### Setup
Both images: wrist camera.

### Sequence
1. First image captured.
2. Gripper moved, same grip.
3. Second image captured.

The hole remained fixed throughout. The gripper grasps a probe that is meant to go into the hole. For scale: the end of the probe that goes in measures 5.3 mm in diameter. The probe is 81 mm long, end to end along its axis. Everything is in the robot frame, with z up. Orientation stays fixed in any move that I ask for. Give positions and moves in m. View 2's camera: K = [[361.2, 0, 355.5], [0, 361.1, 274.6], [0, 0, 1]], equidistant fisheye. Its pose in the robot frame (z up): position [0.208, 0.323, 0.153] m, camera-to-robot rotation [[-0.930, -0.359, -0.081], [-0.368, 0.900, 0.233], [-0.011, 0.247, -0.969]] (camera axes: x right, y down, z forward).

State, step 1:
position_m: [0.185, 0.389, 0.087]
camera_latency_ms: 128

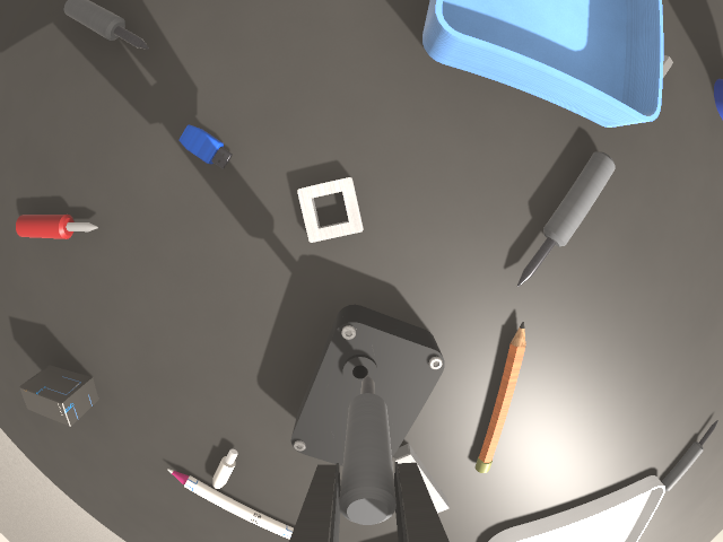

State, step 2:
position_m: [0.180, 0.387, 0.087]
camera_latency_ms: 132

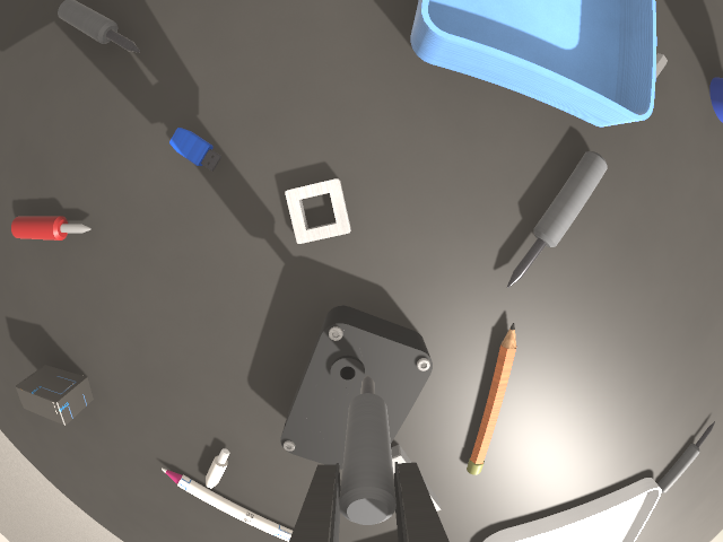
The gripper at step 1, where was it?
[0.185, 0.389, 0.087]
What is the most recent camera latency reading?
132 ms
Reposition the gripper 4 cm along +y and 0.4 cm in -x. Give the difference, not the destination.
[-0.004, 0.040, 0.000]
